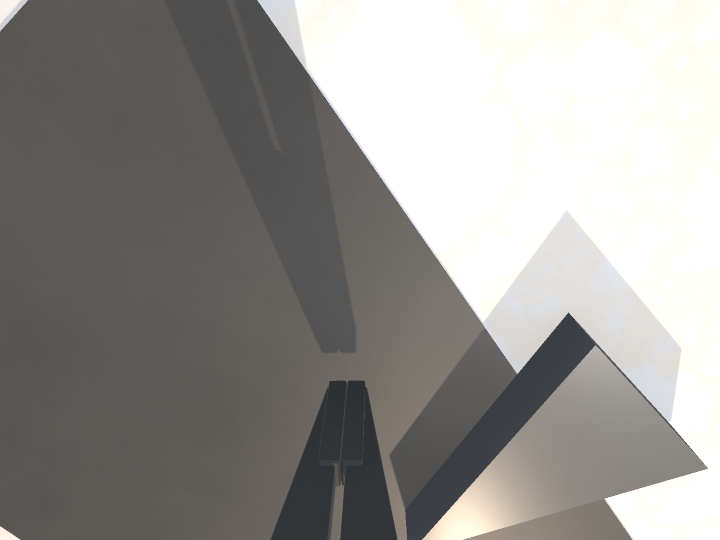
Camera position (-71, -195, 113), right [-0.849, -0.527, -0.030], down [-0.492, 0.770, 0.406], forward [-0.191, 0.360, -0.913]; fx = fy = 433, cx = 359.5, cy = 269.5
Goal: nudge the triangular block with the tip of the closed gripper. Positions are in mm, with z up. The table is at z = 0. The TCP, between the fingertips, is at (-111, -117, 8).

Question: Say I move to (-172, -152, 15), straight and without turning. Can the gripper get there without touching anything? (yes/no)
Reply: no
